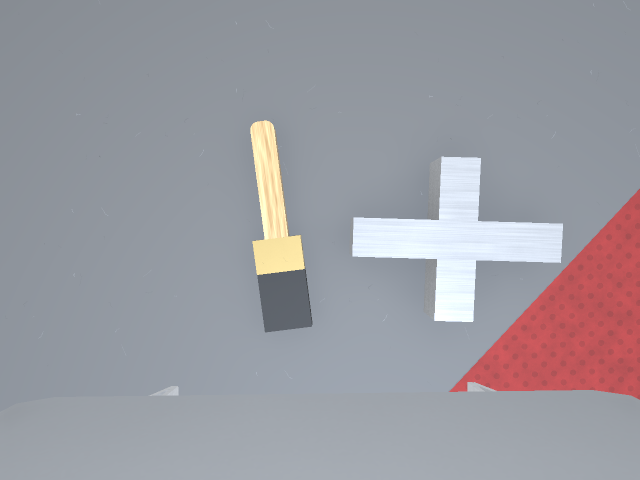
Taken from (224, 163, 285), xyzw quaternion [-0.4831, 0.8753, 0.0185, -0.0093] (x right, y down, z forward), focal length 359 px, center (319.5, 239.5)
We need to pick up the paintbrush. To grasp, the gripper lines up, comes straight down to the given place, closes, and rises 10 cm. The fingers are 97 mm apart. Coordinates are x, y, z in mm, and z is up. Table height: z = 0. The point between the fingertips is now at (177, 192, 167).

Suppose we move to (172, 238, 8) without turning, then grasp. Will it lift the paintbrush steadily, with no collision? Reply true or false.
false

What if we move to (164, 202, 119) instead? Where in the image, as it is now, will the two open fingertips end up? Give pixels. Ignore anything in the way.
(216, 378) and (422, 375)

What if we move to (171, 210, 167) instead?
(142, 435) and (430, 431)

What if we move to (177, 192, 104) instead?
(226, 335) and (417, 333)

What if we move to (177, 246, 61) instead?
(172, 360) and (325, 358)

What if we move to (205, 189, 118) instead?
(192, 290) and (399, 287)

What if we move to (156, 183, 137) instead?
(252, 387) and (482, 384)

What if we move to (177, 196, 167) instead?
(169, 398) and (458, 394)
